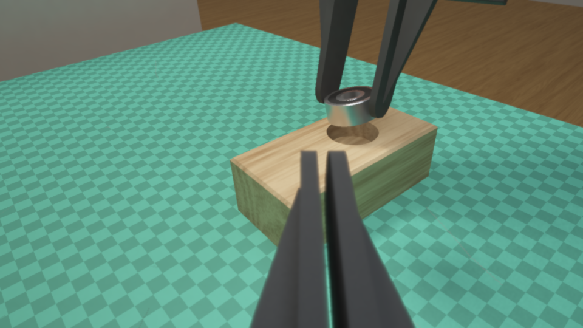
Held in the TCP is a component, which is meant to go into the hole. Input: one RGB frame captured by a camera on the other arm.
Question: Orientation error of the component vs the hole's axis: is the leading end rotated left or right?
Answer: right

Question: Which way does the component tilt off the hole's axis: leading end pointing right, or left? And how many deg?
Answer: right, 11°

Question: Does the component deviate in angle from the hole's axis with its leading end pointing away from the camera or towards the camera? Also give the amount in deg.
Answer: towards, 5°

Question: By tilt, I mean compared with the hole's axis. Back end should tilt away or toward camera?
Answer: toward

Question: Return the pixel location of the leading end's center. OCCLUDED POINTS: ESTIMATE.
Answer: [353, 115]

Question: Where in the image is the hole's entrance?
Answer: [352, 131]

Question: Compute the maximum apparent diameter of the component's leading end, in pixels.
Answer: 53 px

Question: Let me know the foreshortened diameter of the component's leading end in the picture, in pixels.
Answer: 19 px

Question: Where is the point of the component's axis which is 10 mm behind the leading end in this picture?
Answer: [350, 98]

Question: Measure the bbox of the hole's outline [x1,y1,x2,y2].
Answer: [326, 119, 378, 145]

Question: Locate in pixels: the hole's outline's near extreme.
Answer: [351, 145]

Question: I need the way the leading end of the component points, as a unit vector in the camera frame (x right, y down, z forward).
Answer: [0.21, 0.86, 0.46]

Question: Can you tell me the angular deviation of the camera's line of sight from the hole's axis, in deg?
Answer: 60°

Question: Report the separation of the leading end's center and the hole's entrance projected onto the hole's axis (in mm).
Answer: 10.1 mm

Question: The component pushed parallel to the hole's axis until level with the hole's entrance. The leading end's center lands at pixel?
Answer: [352, 131]
